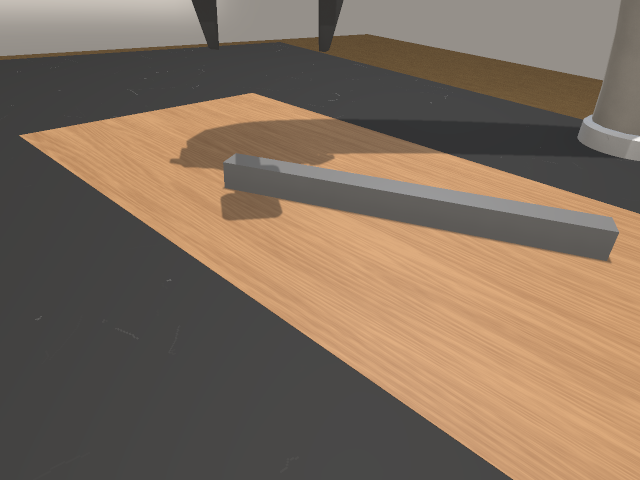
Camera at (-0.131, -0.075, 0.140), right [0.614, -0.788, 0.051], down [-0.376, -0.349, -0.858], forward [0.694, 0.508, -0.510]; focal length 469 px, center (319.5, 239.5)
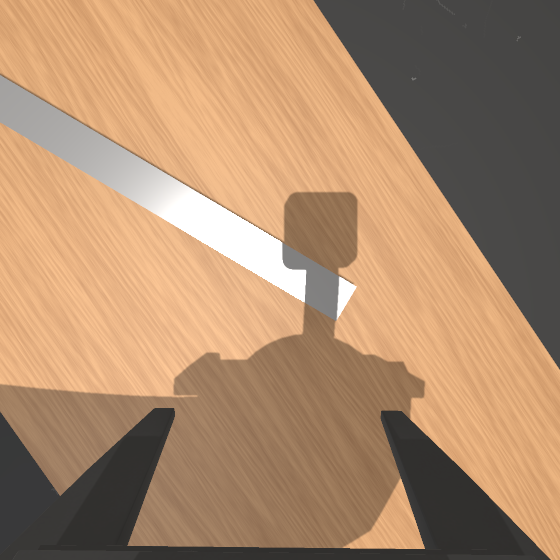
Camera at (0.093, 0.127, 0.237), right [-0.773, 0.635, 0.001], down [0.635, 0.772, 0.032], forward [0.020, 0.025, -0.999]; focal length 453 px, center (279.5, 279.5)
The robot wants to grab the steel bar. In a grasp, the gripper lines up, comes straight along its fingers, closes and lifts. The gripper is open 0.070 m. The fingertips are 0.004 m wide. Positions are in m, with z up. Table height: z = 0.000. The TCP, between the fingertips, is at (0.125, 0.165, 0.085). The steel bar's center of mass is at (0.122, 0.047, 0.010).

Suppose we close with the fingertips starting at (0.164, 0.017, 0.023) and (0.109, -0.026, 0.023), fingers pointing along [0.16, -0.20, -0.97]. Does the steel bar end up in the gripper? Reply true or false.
false
